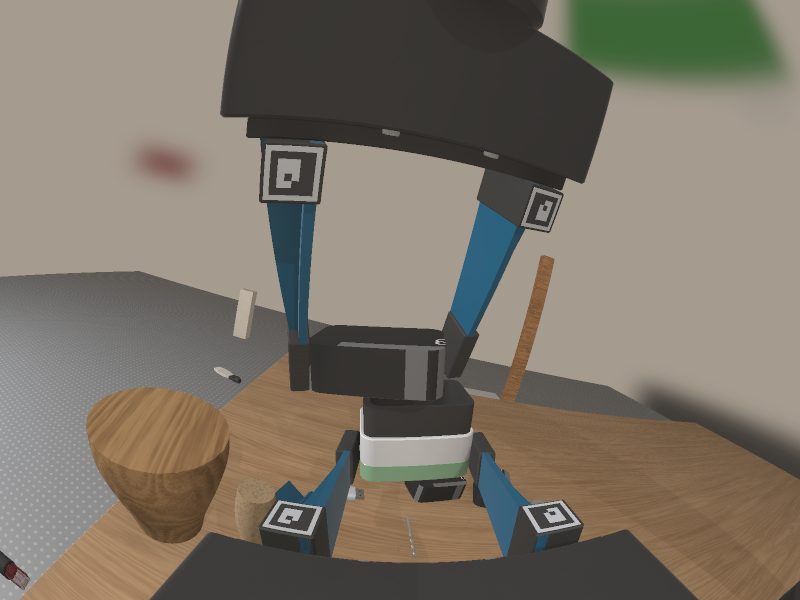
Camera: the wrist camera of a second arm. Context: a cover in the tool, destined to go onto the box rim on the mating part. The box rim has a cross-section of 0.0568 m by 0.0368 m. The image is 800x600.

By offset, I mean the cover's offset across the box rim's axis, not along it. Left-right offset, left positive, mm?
19 mm
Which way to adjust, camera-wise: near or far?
Far.
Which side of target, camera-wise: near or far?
Near.
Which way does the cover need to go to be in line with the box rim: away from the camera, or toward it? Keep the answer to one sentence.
It needs to go away from the camera.
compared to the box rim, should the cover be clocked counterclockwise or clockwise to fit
counterclockwise
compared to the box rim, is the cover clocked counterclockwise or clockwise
clockwise
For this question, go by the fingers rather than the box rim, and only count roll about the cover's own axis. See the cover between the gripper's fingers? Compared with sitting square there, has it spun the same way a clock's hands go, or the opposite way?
It has spun the same way as a clock's hands, by 26°.
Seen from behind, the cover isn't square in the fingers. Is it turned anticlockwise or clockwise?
clockwise
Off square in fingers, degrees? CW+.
+26°
